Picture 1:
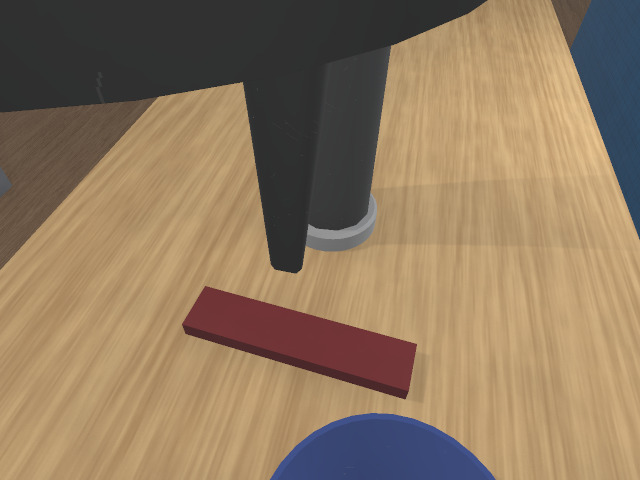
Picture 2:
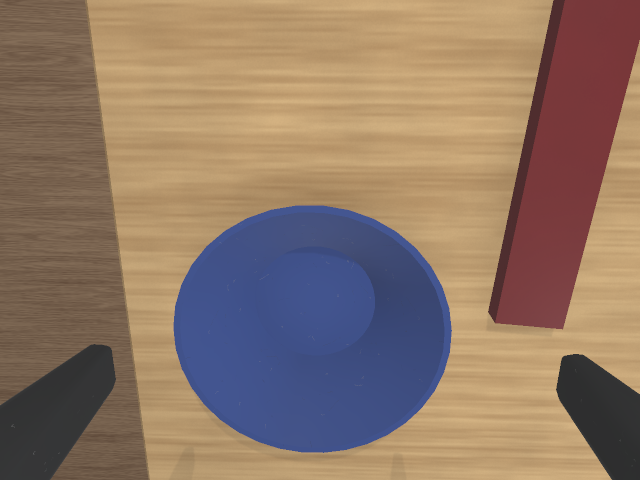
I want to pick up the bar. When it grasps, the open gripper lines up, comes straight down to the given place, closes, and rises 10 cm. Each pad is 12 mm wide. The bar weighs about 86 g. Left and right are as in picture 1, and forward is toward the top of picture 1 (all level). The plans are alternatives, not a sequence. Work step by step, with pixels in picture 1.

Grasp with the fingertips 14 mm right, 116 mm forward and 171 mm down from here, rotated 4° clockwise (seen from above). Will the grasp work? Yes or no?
Open fingertips: [278, 403] and [320, 292]
Their height above the table: 5 mm
Way in: clear.
The fingers overlap it by 9 mm from their tips.
Width at the pads: 38 mm
Once gripped, the pads press on it head-on.
Weight: about 86 g
Center of mass: [298, 338], 3 mm horizontally from the middle of where it's gripped
The pads can hold that.
Answer: Yes

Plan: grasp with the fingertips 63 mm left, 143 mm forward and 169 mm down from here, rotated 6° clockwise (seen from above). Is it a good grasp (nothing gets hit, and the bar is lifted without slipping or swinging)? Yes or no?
Open fingertips: [174, 363] and [235, 265]
Their height above the table: 7 mm
Way in: clear.
The fingers overlap it by 8 mm from their tips.
Width at the pads: 38 mm
Once gripped, the pads press on it head-on.
Weight: about 86 g
Center of mass: [298, 338], 78 mm horizontally from the middle of where it's gripped
The pads can hold that.
Answer: Yes
